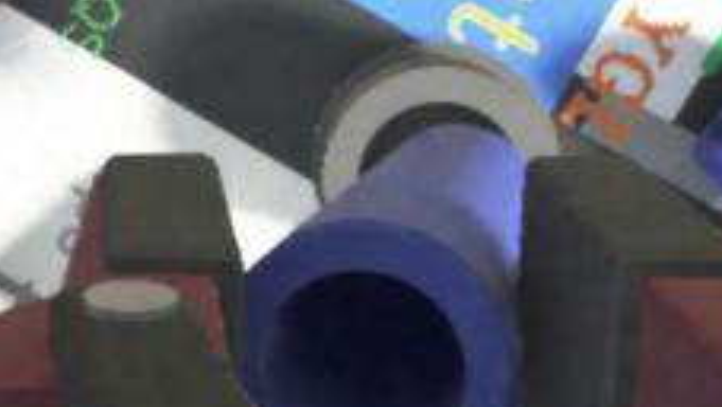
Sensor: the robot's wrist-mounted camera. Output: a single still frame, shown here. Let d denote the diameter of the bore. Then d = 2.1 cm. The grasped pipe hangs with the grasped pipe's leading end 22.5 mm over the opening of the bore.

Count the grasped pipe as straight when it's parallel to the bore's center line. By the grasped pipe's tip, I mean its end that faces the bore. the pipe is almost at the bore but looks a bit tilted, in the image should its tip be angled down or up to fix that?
its tip should be angled up.

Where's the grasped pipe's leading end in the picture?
(457, 203)

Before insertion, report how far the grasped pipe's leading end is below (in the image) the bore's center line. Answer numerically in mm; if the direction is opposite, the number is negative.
-1

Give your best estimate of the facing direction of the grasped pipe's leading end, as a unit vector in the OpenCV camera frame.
[0.24, -0.07, 0.97]

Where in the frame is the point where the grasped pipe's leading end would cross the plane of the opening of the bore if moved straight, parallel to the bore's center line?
(447, 175)

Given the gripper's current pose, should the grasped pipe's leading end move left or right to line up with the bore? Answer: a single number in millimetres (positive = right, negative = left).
-1

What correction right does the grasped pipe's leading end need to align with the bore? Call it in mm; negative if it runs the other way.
-1

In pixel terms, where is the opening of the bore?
(439, 182)

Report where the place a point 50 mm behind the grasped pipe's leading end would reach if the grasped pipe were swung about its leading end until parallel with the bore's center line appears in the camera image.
(486, 296)

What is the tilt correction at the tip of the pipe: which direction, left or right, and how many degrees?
Left, 6°

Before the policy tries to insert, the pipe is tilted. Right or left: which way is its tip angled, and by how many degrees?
Right, 6 degrees
